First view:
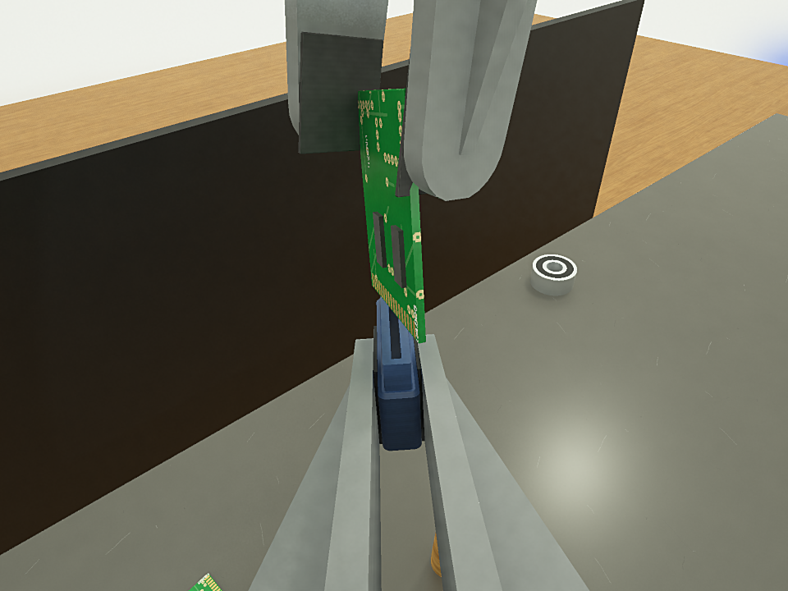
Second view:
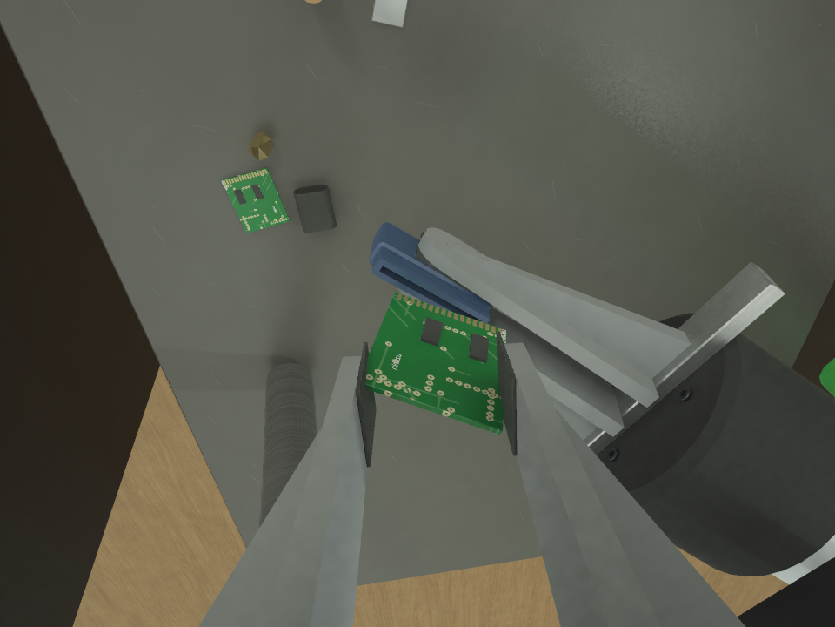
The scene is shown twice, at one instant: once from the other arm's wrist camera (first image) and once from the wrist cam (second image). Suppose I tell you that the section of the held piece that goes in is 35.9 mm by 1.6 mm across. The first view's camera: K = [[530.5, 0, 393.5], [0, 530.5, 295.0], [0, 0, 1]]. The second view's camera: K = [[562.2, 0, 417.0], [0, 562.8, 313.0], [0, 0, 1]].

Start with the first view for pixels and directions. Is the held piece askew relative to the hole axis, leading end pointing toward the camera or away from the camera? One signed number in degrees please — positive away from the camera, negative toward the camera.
-8

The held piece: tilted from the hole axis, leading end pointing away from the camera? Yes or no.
No

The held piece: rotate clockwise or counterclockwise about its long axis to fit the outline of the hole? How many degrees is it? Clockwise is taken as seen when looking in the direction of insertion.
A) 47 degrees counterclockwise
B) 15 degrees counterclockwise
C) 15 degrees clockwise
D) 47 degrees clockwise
C

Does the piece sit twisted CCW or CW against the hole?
It sits twisted 15° CCW.

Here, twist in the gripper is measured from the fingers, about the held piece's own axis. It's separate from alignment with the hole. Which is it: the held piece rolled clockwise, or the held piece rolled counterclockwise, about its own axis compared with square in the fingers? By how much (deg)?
Clockwise, 22 degrees

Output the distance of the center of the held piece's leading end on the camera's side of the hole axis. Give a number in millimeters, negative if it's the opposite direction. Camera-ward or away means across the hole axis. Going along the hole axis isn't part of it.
+6.3
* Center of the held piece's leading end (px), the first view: (395, 310)
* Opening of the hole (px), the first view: (393, 313)
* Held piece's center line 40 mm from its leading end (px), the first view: (382, 125)
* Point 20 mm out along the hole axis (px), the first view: (388, 237)
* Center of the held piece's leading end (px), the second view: (449, 312)
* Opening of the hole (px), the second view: (431, 296)
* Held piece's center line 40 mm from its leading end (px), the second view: (433, 391)
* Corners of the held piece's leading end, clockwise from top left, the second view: (395, 291), (506, 330), (504, 334), (393, 296)
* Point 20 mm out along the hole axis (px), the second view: (431, 333)
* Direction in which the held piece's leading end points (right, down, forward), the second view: [0.15, -0.48, 0.86]
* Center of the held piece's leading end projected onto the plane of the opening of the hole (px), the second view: (449, 304)
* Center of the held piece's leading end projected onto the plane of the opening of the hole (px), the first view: (396, 327)

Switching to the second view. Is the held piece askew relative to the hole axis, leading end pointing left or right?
Right

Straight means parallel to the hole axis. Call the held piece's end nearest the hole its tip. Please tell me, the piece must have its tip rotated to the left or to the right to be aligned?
To the left.

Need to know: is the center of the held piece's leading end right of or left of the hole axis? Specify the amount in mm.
Right, 5.5 mm

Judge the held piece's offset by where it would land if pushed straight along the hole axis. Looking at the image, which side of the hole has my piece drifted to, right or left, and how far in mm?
Right, 5.5 mm
